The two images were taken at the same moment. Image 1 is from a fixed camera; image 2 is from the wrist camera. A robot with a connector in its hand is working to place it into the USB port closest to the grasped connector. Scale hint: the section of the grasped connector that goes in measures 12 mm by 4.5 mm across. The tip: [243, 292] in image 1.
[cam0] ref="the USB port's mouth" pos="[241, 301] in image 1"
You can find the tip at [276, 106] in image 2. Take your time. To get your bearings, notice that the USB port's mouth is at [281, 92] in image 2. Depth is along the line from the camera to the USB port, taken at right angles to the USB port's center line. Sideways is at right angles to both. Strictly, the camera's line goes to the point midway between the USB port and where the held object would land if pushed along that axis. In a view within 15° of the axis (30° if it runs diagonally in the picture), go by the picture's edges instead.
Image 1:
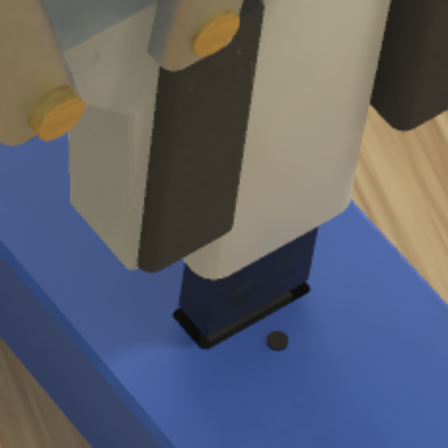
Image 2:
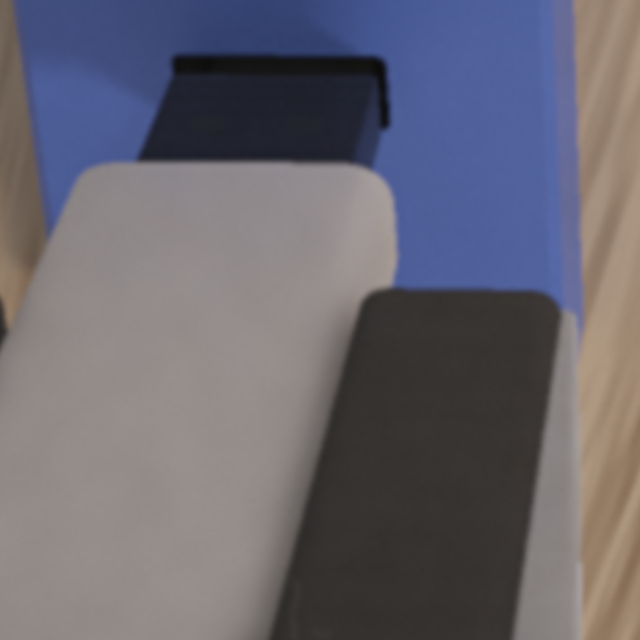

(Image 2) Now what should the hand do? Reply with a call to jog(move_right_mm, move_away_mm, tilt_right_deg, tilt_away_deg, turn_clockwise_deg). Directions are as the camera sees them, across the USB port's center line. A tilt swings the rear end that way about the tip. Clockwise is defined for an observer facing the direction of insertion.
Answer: jog(0.0, 0.0, 0, 0, 0)

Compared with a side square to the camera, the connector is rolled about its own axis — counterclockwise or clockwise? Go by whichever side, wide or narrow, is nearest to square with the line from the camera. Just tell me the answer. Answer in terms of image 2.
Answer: counterclockwise

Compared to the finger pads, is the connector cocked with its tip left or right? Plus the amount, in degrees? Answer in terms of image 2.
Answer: left, 0.7 degrees
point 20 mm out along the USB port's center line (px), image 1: [261, 175]
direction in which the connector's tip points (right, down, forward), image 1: [0.03, 0.59, 0.81]
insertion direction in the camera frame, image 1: [0.04, 0.59, 0.81]
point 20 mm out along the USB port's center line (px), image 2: [211, 290]
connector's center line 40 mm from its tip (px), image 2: [118, 573]
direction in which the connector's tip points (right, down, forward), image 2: [0.00, -0.45, 0.89]
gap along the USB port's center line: 1.5 mm
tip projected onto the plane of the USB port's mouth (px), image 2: [281, 93]
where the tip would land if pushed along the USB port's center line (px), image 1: [241, 301]
